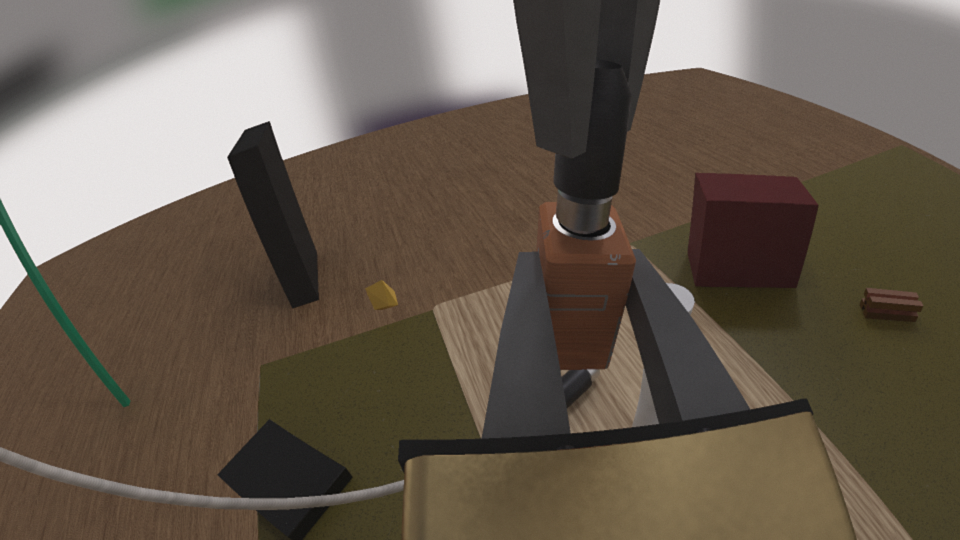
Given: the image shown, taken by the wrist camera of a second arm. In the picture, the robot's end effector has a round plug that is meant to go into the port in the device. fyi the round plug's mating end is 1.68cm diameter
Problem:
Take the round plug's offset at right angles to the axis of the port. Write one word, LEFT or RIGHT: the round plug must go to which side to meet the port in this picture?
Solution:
RIGHT
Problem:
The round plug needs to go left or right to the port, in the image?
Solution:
Right
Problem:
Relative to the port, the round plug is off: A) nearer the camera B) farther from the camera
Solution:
A
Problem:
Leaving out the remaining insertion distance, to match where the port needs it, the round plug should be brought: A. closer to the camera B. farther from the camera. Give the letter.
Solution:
B
